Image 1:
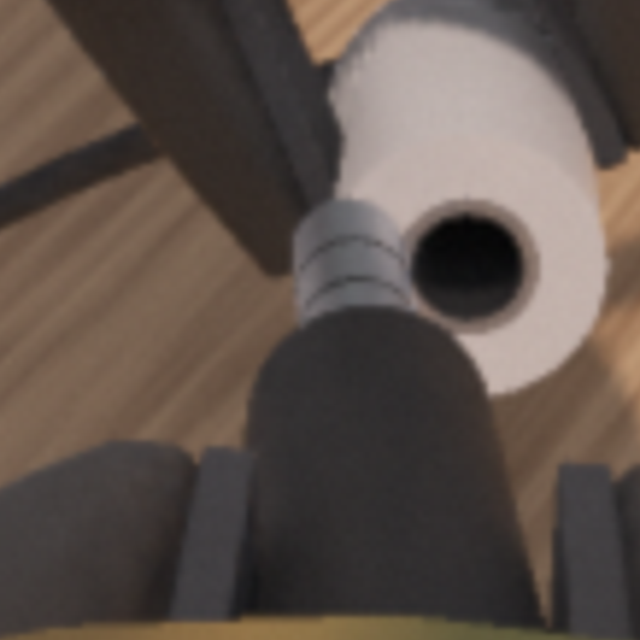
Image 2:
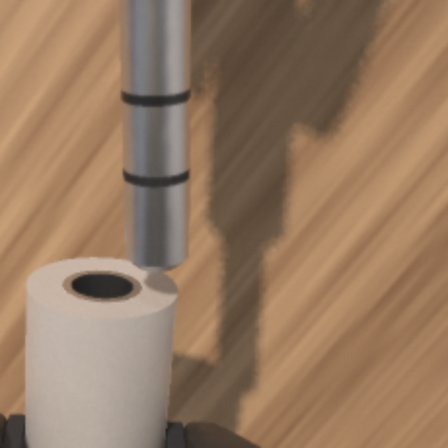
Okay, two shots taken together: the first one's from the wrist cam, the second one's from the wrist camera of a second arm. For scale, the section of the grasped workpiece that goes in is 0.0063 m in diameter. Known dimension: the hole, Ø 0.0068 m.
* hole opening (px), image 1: [467, 267]
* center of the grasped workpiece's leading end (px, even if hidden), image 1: [348, 247]
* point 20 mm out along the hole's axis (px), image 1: [469, 391]
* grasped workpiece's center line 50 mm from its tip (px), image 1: [388, 587]
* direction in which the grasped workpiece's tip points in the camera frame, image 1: [-0.05, -0.24, 0.97]
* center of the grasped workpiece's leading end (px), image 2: [157, 263]
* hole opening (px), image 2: [102, 286]
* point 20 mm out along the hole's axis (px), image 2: [111, 97]
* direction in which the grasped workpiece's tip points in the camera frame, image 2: [0.03, 0.88, 0.47]
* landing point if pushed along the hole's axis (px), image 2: [154, 308]
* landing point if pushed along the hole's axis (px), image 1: [351, 220]

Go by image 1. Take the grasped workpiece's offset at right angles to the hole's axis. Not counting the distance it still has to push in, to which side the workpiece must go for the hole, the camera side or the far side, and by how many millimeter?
To the far side, 2.5 mm.

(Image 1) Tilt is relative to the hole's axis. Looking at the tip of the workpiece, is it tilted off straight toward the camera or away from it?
Away

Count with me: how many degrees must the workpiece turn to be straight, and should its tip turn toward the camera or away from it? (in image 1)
3 degrees, toward the camera.

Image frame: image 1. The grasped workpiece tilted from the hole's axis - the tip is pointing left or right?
left

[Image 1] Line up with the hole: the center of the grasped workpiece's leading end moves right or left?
right
